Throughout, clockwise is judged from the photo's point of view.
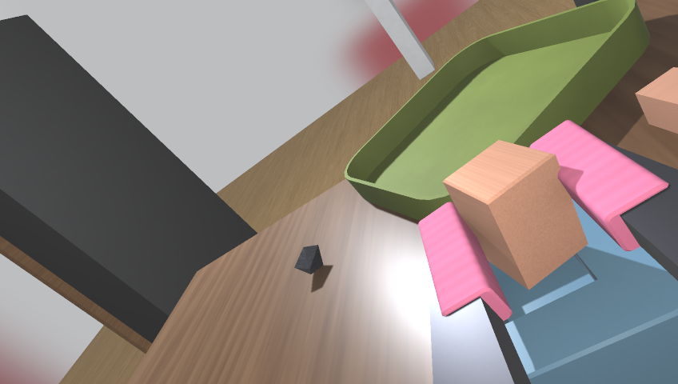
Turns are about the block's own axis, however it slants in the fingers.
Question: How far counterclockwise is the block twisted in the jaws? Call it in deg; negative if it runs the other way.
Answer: +21
